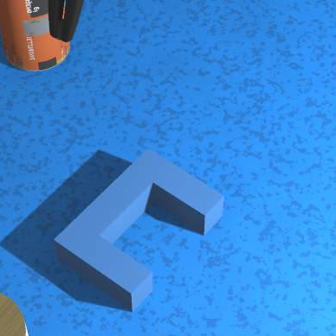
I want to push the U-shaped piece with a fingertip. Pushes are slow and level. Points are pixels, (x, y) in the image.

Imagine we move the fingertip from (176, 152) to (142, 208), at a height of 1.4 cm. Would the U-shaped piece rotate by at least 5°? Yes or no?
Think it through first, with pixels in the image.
In the image, it goes mostly down.
The center of mass is at (132, 222).
The push's line passes through the center of mass.
Pushing down, through the center of mass, slides it with almost no turn.
Answer: No
